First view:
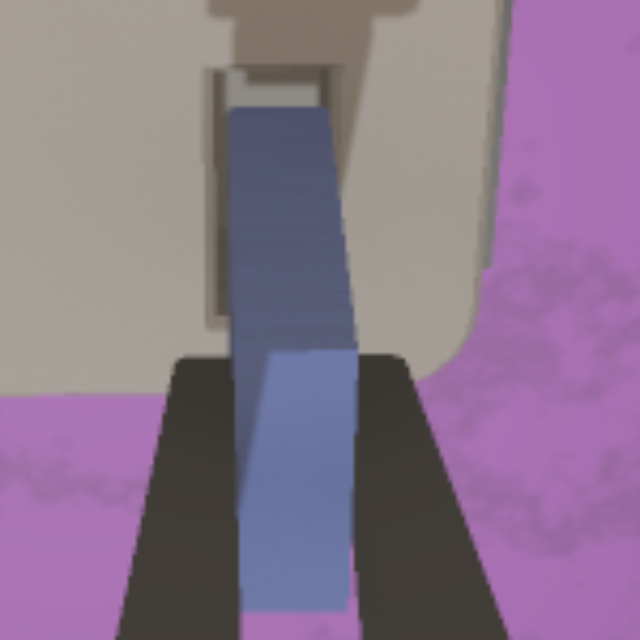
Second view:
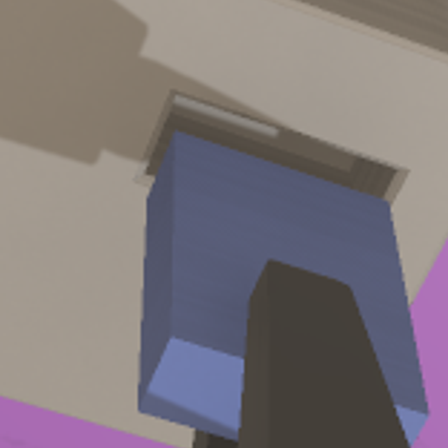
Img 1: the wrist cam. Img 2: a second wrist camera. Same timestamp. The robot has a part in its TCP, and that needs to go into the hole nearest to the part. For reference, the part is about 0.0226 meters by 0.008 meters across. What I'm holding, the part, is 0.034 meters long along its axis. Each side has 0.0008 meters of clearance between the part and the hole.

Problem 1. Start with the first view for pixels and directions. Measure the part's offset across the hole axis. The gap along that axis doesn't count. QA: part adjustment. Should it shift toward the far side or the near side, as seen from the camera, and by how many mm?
Far side, 0.7 mm
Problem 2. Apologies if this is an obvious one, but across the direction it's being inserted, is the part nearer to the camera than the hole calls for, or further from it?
nearer
